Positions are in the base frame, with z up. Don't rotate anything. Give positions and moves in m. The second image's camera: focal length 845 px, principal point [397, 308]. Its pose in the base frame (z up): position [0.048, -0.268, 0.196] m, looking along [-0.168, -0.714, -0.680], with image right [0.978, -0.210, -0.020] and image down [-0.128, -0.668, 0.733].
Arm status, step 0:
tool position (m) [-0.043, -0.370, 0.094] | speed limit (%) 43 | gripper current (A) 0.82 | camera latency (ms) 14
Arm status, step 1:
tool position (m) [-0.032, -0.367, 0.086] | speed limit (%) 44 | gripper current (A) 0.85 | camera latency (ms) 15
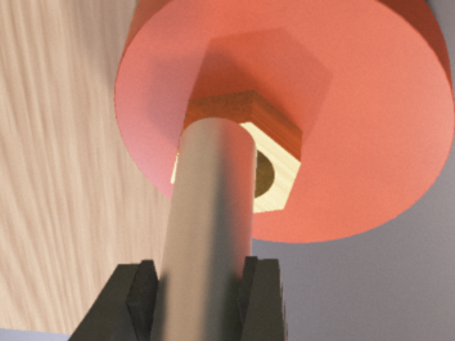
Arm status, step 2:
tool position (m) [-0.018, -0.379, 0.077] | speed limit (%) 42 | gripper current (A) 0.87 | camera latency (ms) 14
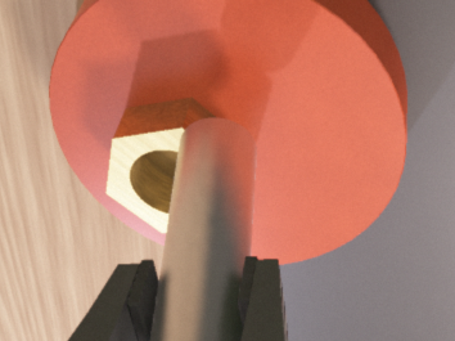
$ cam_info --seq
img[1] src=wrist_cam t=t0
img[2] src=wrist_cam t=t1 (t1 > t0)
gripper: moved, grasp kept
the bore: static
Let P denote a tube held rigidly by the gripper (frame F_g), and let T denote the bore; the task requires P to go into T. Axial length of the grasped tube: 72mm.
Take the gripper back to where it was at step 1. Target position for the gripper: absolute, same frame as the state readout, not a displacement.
[-0.032, -0.367, 0.086]
